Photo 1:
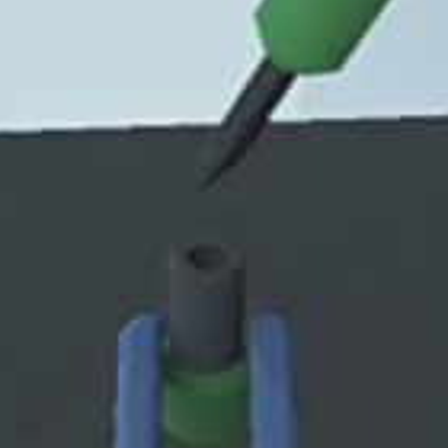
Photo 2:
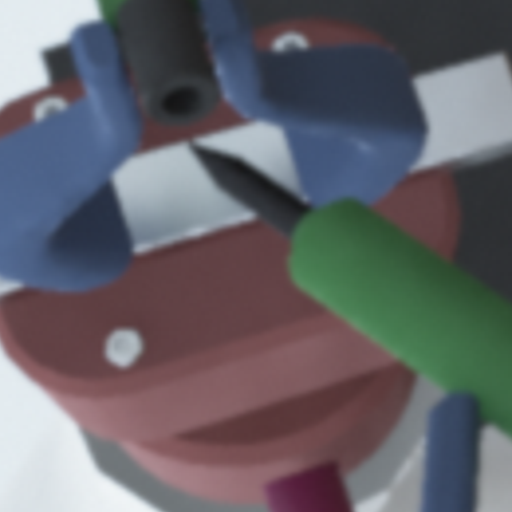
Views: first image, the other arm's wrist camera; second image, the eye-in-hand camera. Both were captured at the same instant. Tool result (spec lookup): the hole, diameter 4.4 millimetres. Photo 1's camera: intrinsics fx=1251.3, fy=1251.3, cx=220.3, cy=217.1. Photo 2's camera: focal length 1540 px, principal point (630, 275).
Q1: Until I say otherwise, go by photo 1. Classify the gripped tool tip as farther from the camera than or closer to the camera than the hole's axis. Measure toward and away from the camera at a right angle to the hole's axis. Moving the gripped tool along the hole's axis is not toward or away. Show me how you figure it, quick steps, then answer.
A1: Photo 1: leading end at (199, 189), hole at (206, 256)
Photo 2: leading end at (189, 144), hole at (183, 101)
Let g be the gap along the axis, d the offset away from photo 1's camera, and s the offset to the right in photo 1
s ≈ -0.8 mm
In photo 1 it looks 6.9 mm out along the axis: 0.78 g + 0.63 d = 6.9
In photo 2 it looks 4.2 mm out along the axis: 0.74 g - 0.67 d = 4.2
Solving: g = 7.4 mm, d = 1.9 mm
=> farther

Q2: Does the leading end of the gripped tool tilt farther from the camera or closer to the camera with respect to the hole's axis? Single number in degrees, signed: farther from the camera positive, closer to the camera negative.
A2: -2

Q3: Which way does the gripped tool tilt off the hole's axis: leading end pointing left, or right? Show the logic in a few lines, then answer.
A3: Leading end at (199, 189)
20 mm back along its center line: (302, 34)
If it were straight, that would be at (198, 12)
The difference has a component of 104.8 px right
At about 10.74 px/mm, that's 104.8 / 10.74 = 9.8 mm
Its tail end leans asin(9.8 / 20) = 29° that way, so its leading end points left
=> left
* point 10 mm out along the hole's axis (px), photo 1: (206, 178)
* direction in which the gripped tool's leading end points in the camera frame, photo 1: [-0.49, 0.72, 0.49]
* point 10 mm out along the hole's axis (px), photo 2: (207, 173)
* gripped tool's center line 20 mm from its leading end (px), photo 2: (333, 246)
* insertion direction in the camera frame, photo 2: [-0.38, -0.77, 0.51]
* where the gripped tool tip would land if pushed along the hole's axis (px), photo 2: (172, 91)
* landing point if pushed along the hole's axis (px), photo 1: (199, 245)

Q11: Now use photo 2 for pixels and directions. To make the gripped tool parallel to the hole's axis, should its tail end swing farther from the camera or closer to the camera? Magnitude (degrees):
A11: 2° farther

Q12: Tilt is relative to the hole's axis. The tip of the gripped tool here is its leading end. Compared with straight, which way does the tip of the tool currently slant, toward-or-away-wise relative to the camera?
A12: Away from the camera

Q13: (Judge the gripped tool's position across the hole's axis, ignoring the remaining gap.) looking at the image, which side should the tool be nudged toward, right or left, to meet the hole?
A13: right

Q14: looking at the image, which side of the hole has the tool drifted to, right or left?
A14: left

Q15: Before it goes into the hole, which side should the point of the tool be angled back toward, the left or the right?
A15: It should be angled back toward the right.

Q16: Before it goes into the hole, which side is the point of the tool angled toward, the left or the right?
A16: It's angled toward the left.
